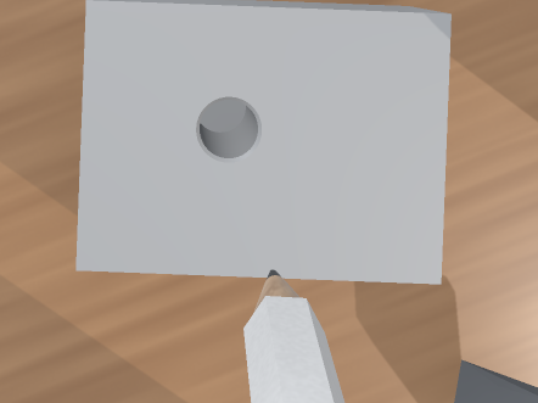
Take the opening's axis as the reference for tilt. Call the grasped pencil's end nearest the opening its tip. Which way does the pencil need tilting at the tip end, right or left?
Left
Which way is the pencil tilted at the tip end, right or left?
Right
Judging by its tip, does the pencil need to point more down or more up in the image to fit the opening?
down
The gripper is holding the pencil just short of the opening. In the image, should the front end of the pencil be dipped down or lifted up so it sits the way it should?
down
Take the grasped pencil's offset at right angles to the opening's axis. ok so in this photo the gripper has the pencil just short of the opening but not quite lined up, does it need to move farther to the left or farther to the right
farther to the left
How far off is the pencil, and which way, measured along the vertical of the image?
13.7 mm toward the bottom
